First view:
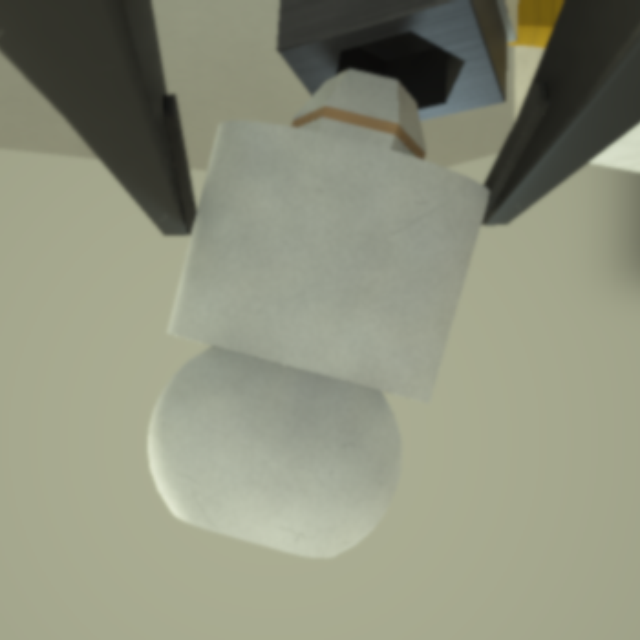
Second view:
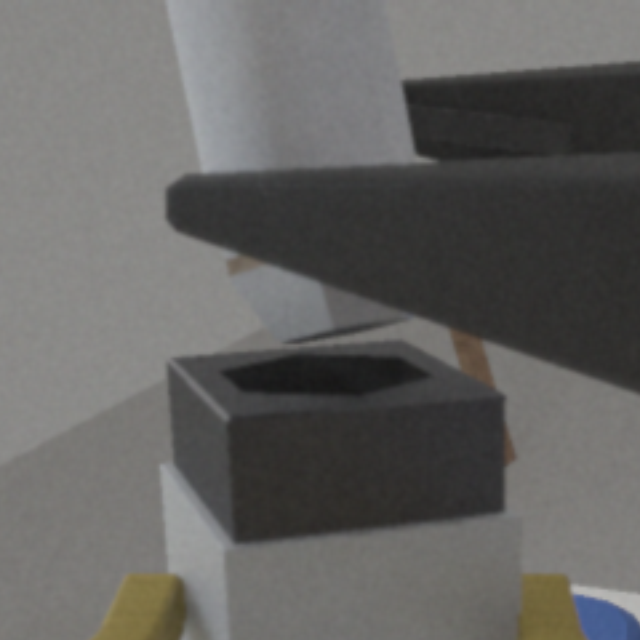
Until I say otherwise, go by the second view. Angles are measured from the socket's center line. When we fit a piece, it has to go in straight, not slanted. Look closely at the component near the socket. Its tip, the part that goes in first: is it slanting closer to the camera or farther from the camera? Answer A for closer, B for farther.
A
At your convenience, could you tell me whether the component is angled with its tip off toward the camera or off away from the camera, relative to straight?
Toward
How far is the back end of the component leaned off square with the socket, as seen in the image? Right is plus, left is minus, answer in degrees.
-10°
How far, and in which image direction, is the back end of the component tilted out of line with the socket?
10° to the left
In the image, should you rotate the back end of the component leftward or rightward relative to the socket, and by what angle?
Rightward, 10°
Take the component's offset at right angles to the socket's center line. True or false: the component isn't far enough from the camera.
False
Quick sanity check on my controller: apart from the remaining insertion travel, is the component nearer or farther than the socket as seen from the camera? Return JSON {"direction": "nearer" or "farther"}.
{"direction": "farther"}
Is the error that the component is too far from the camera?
Yes
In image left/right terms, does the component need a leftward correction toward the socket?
Yes
